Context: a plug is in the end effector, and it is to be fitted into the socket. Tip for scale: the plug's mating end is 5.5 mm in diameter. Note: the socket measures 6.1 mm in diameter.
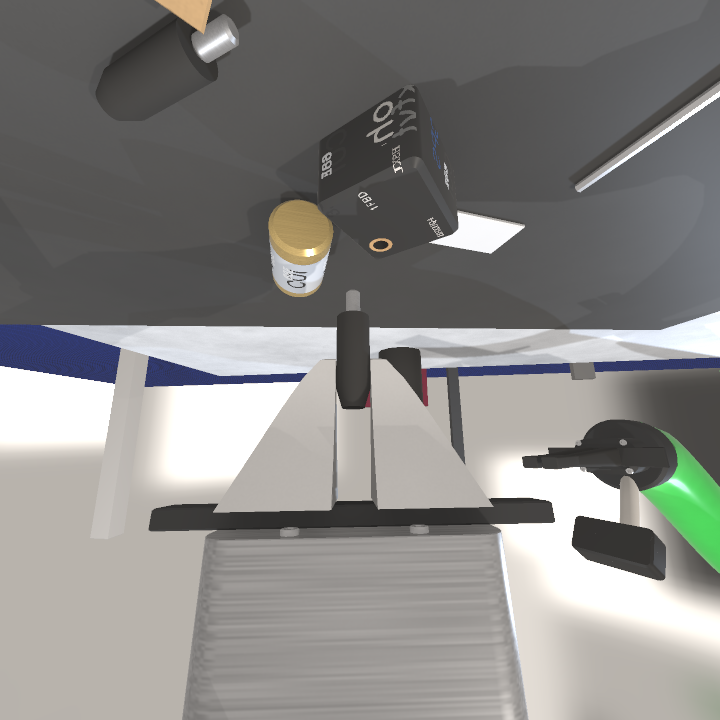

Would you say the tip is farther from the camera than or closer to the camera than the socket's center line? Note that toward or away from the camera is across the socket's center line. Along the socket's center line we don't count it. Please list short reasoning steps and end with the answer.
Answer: Tip at [353, 292], socket at [380, 245]
Gap along the axis ≈ 18.4 mm
Pushed straight in, it lands at [352, 249]
Its miss has a component of 3.6 px farther from the camera
Scale that way ≈ 1.43 px/mm
Offset = 3.6 / 1.43 = 2.5 mm
Final answer: farther
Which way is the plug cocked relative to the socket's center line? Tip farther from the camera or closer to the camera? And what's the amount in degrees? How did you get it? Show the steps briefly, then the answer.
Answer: Tip at [353, 292]
30 mm back along its center line: [353, 365]
If it were straight, that would be at [353, 367]
The difference has a component of 1.5 px closer to the camera
At about 0.56 px/mm, that's 1.5 / 0.56 = 2.7 mm
Its rear end leans asin(2.7 / 30) = 5° that way, so its tip points farther from the camera
Final answer: 5 degrees farther
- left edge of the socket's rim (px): [373, 245]
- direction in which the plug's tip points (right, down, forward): [-0.01, -0.95, 0.31]
